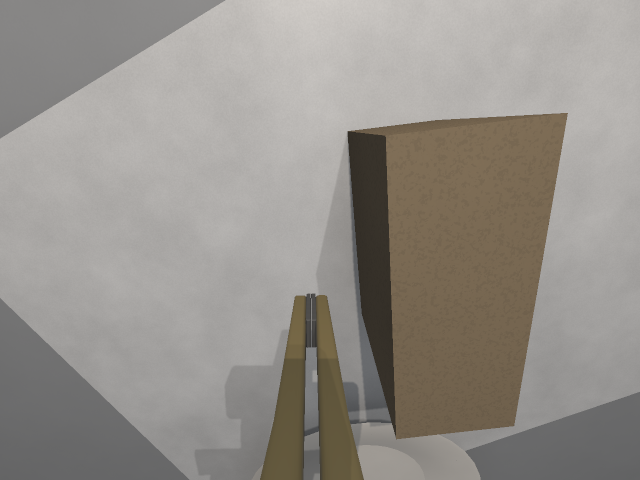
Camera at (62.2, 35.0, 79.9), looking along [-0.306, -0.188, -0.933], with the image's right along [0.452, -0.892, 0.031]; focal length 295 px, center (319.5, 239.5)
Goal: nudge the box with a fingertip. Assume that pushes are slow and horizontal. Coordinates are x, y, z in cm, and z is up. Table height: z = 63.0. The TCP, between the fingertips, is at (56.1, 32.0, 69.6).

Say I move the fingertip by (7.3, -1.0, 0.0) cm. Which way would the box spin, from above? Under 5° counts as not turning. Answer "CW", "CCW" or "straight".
CW

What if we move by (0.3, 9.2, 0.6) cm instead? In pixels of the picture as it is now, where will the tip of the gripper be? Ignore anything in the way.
(63, 205)

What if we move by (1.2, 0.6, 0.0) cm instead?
(310, 276)
